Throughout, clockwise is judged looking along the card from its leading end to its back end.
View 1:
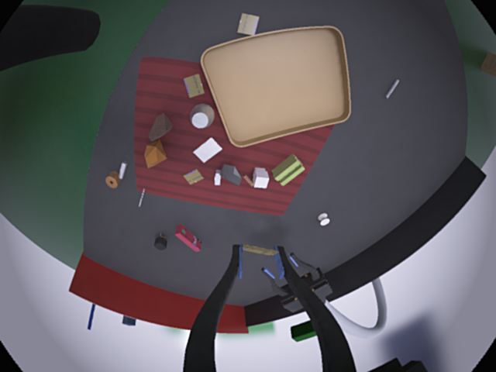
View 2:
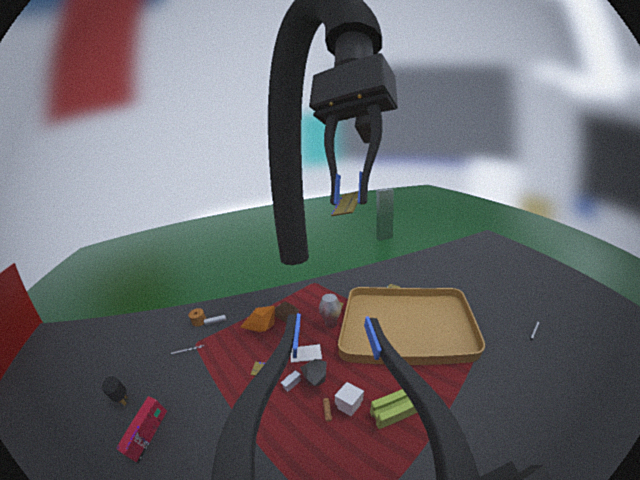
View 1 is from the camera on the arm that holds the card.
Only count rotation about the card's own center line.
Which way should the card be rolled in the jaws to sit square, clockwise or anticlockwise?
clockwise
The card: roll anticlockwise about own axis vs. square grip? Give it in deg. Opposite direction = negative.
+9
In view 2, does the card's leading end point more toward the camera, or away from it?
toward
